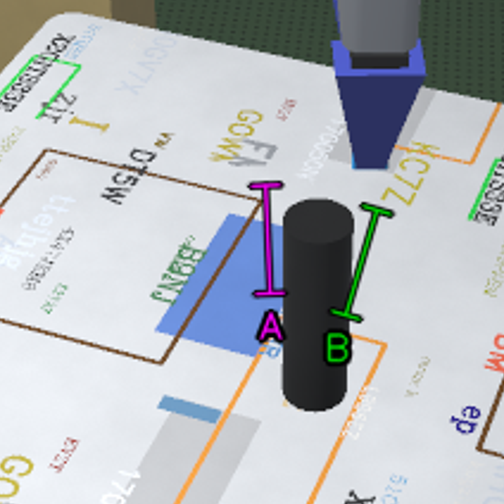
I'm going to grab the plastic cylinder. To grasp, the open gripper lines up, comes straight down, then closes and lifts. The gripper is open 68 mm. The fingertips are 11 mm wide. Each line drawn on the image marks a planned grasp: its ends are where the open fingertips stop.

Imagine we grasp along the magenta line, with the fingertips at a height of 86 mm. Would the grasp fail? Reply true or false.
true
